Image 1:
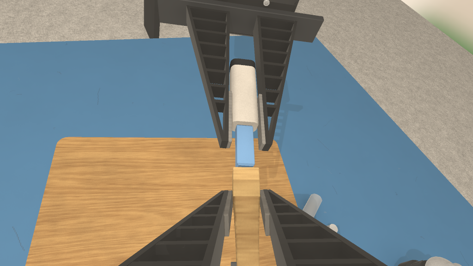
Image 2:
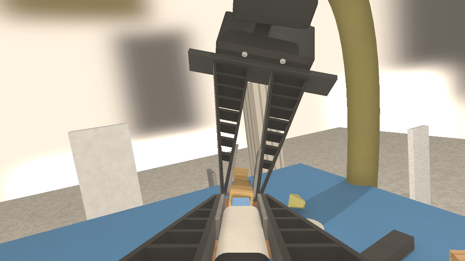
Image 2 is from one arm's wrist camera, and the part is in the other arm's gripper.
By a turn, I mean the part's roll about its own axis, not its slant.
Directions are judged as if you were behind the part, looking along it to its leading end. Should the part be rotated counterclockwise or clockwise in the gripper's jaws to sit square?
Counterclockwise
